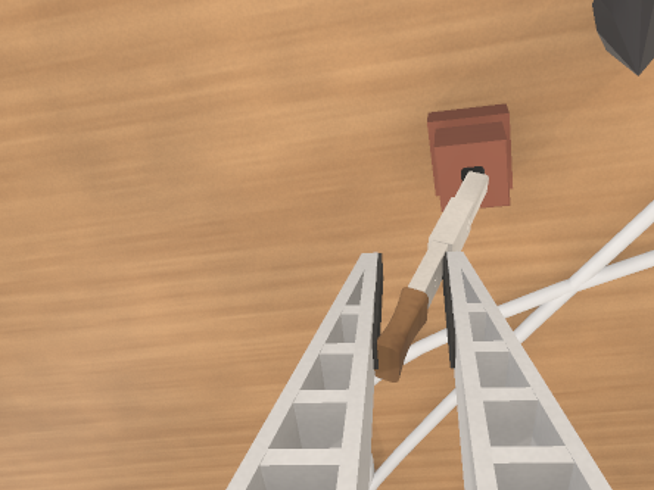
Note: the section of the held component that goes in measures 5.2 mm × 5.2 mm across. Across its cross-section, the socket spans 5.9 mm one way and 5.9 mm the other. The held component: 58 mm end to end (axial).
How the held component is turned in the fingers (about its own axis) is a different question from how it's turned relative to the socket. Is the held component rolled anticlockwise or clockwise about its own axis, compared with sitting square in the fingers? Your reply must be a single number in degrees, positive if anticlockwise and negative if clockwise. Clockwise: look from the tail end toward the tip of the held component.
-3
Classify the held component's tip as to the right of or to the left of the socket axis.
Right
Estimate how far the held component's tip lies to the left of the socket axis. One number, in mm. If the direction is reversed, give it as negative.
-1.0
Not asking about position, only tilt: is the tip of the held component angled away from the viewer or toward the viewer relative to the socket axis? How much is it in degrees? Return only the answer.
Toward, 7°
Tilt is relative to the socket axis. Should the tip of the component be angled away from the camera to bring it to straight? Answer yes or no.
yes
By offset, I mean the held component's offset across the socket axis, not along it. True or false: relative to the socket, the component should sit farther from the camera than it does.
True
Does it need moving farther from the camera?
Yes.
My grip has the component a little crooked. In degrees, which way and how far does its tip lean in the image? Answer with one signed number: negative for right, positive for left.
-18°
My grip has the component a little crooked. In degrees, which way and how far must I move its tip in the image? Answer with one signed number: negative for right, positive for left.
18°
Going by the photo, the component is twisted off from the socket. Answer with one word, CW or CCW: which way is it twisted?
CW
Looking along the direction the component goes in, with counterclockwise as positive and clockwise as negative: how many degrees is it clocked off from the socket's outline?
-12°
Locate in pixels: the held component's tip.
(477, 181)
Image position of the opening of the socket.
(473, 177)
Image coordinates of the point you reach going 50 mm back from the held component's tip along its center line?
(402, 329)
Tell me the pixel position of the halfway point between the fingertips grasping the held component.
(412, 265)
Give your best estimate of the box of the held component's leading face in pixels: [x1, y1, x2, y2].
[466, 170, 489, 193]
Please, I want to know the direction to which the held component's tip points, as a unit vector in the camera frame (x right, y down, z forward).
[0.36, -0.59, 0.72]
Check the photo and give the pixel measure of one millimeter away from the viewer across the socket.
3.7
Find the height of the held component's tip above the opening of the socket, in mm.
7.4 mm
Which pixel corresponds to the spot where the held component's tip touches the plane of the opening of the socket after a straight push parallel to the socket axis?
(476, 170)
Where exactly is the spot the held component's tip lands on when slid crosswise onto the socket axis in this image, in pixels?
(474, 189)
